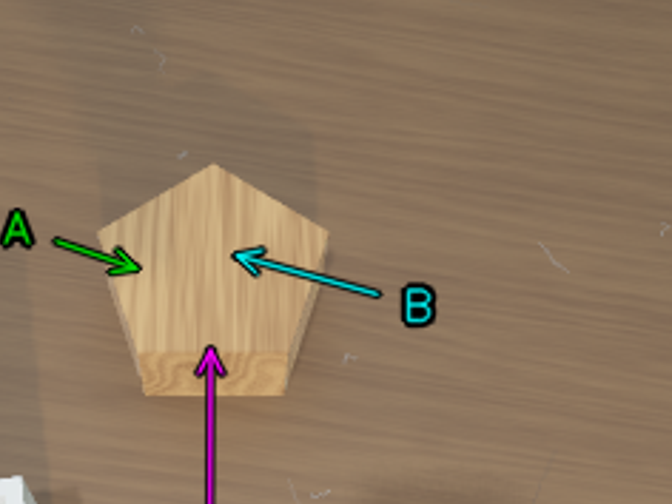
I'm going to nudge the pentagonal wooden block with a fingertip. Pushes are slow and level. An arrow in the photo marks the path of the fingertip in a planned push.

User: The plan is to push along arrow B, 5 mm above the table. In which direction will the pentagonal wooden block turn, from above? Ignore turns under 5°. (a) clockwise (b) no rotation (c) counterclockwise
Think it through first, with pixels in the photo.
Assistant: The push goes from (377, 294) to (237, 255).
In the photo, it goes mostly left.
The center of mass is at (213, 289). Projected to the push's height, it's at (214, 304).
The push's line passes above the center of mass.
Pushing left, above the center of mass, turns it counterclockwise.
Answer: c
